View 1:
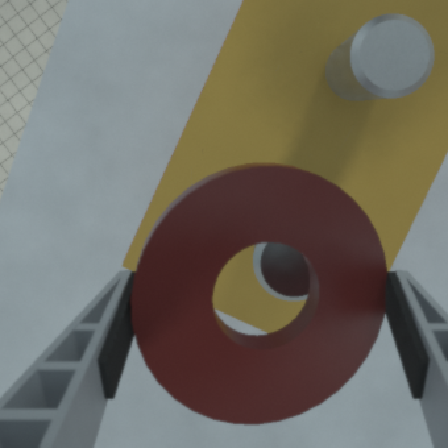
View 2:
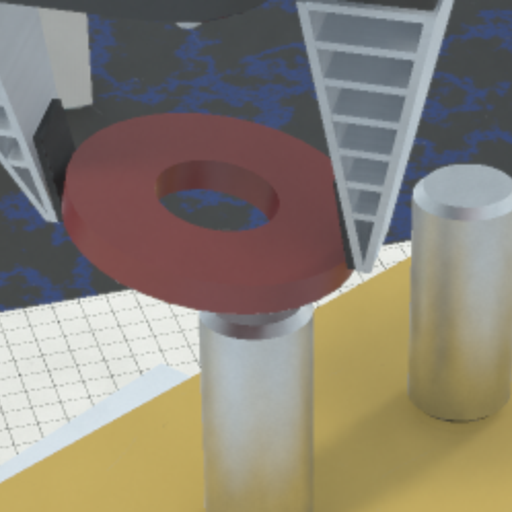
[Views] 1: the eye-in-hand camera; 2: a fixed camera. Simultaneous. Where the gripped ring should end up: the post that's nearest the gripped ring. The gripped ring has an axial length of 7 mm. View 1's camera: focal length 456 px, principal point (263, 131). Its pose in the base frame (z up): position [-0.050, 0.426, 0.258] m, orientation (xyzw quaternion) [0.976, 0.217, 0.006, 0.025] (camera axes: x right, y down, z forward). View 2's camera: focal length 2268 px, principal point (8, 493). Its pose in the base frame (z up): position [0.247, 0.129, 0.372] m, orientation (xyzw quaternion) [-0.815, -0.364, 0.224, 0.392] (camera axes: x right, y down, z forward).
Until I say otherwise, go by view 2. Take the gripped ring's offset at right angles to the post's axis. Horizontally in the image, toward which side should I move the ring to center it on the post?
The right.
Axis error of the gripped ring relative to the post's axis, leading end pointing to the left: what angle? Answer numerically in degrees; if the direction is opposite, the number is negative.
11
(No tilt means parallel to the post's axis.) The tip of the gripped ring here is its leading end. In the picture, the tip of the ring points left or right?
left
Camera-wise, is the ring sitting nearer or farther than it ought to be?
farther
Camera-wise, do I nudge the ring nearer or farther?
nearer
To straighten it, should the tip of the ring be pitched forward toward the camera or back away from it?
The tip should be pitched forward toward the camera.
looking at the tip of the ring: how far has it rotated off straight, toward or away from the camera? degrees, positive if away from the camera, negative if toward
+4°
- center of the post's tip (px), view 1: (294, 263)
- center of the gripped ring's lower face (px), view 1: (261, 284)
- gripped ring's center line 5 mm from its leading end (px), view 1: (265, 293)
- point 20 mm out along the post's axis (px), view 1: (300, 294)
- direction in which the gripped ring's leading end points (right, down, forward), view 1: [-0.20, -0.04, 0.98]
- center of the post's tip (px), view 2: (255, 300)
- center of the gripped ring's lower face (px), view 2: (211, 224)
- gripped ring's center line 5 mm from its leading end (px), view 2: (215, 202)
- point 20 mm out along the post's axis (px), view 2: (253, 209)
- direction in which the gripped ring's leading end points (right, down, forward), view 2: [-0.11, 0.75, 0.65]
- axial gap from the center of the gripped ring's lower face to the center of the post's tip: 15.2 mm
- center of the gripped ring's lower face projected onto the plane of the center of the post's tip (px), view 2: (213, 292)
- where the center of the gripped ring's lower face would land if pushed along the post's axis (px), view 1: (261, 263)
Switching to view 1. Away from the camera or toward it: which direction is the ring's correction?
Away from the camera.
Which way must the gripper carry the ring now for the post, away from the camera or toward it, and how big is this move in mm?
Away from the camera, 1.0 mm.
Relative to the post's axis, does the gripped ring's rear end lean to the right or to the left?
right
